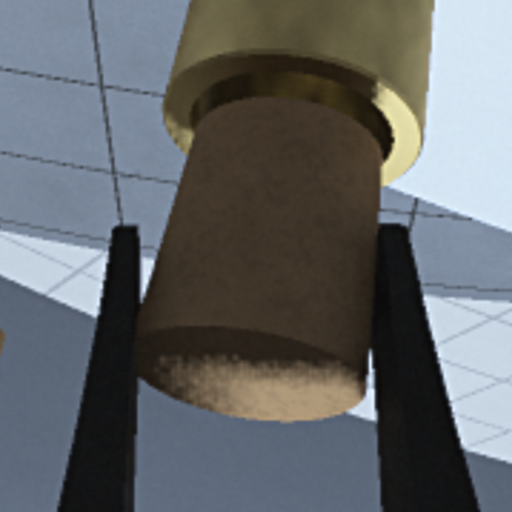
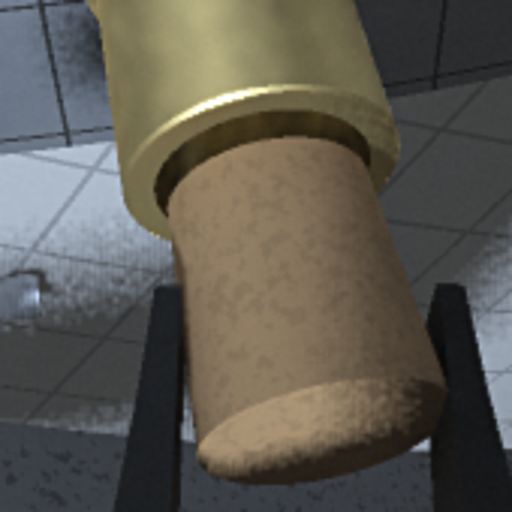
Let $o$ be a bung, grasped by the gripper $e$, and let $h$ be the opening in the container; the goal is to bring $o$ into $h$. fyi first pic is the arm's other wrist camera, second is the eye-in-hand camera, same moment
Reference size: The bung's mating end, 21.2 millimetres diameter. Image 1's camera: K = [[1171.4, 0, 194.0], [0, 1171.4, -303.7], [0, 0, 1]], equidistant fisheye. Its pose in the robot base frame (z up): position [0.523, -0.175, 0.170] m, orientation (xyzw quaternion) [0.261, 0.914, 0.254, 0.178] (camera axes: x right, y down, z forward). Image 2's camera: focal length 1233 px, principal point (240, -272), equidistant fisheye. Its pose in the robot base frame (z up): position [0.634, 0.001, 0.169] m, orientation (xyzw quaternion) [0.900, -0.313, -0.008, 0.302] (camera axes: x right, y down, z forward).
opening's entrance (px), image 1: (291, 133)
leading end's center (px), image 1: (287, 153)
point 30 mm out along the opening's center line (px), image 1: (243, 388)
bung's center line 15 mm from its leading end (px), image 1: (264, 276)
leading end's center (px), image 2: (269, 199)
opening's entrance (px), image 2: (263, 178)
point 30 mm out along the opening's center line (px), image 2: (328, 447)
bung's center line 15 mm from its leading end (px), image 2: (300, 328)
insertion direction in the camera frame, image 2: [-0.17, -0.55, 0.82]
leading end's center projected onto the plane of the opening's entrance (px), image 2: (264, 178)
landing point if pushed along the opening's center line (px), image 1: (290, 133)
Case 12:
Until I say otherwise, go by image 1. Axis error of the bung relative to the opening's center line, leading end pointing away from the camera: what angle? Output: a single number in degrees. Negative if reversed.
0
